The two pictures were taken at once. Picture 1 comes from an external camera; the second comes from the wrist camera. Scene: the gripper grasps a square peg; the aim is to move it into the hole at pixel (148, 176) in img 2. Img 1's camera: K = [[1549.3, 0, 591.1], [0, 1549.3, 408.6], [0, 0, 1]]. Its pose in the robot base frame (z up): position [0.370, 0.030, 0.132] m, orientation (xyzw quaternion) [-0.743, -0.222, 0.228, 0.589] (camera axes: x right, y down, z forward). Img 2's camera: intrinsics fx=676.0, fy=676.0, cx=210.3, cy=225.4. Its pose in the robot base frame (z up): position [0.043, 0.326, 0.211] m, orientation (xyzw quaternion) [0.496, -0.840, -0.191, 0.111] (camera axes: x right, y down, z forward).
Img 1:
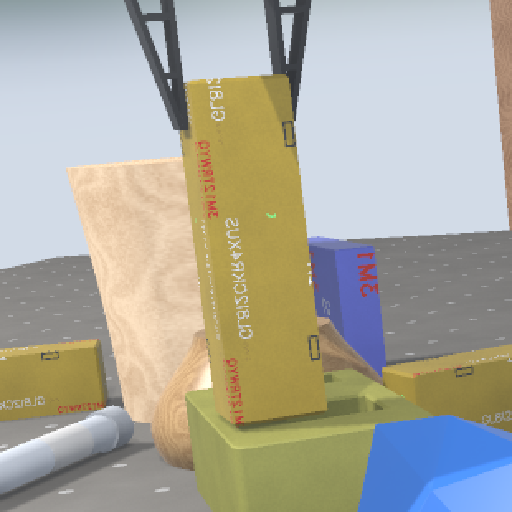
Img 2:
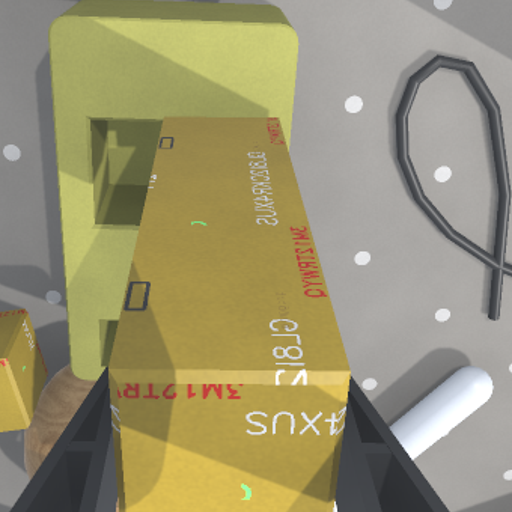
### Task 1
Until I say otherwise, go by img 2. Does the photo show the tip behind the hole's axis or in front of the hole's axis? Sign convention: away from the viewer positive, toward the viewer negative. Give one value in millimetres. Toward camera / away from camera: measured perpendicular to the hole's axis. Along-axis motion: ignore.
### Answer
-5

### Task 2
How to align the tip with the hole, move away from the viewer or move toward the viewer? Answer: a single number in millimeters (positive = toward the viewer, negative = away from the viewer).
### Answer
-5

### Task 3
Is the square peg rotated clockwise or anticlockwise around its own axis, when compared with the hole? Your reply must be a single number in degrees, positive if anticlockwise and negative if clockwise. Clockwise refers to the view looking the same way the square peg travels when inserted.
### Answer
2

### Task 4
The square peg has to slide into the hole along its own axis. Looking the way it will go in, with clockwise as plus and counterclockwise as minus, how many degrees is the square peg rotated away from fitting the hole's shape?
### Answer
-2°

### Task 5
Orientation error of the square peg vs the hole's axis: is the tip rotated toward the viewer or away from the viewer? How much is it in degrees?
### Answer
1 degree toward

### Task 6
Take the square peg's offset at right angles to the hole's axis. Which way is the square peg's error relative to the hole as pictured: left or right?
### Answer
Right

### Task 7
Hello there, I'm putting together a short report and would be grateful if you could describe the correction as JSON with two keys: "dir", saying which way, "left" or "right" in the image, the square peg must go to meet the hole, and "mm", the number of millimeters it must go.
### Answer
{"dir": "left", "mm": 20}
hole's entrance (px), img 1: (329, 407)
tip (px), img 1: (271, 413)
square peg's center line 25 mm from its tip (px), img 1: (261, 337)
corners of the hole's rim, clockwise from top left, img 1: (274, 406), (364, 393), (387, 407), (292, 422)
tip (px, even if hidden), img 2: (220, 169)
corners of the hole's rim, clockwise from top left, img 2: (89, 120), (205, 124), (202, 229), (94, 225)
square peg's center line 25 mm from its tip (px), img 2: (221, 207)
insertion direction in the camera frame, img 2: [0.00, -0.43, 0.90]
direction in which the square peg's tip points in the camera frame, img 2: [0.00, -0.45, 0.90]
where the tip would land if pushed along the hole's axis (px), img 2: (220, 167)
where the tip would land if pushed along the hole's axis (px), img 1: (271, 418)

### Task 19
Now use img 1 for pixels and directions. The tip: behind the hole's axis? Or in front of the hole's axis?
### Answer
in front
